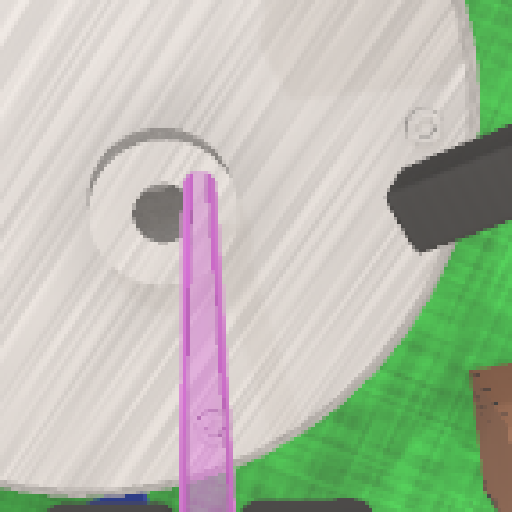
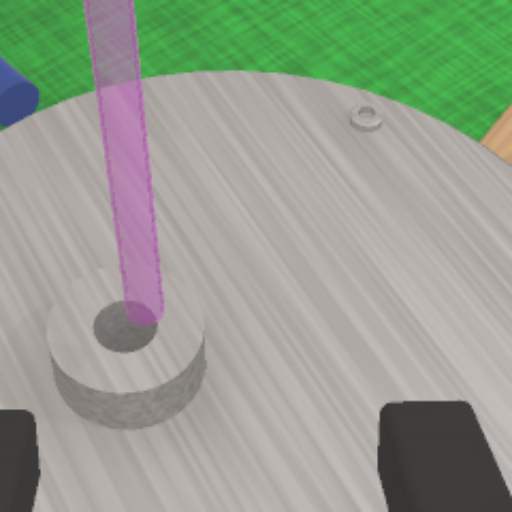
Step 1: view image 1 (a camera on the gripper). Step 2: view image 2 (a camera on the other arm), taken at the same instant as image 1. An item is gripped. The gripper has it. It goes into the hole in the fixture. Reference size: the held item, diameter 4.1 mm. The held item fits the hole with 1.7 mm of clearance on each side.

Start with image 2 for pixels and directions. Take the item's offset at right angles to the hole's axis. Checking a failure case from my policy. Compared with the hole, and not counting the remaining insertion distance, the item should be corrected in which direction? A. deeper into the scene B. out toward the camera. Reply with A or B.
A

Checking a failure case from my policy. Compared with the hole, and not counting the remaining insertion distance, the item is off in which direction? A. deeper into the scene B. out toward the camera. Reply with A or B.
B

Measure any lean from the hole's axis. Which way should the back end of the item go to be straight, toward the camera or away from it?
Toward the camera, by 5°.

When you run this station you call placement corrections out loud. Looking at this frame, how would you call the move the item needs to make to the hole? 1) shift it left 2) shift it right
1

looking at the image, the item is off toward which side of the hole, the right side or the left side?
the right side

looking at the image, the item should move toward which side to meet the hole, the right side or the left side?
the left side
